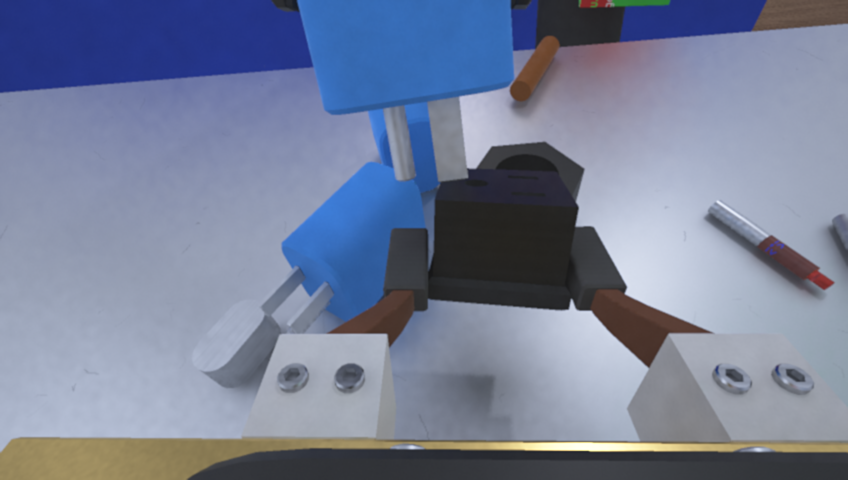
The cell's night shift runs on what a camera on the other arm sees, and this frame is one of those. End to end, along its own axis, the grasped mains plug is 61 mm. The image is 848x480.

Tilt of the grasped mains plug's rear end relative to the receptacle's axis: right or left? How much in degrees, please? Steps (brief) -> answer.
Leading end at [431, 175]
30 mm back along its center line: [409, 28]
If it were straight, that would be at [433, 26]
The difference has a component of 24.1 px left
At about 5.03 px/mm, that's 24.1 / 5.03 = 4.8 mm
Its rear end leans asin(4.8 / 30) = 9° that way, so its leading end points right
=> Left, 9°
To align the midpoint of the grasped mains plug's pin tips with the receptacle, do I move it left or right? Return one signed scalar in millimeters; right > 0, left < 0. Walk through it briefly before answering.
Leading end at [431, 175], receptacle at [502, 184]
Gap along the axis ≈ 1.4 mm
Pushed straight in, it lands at [431, 181]
Its miss has a component of 71.3 px left
Scale that way ≈ 4.39 px/mm
Offset = 71.3 / 4.39 = 16.2 mm
=> 16.2
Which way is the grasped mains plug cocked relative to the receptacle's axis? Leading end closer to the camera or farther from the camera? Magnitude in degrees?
0°
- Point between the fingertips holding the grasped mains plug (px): [399, 8]
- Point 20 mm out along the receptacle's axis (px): [511, 89]
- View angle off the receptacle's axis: 73°
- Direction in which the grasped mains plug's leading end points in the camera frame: [0.15, 0.90, 0.40]
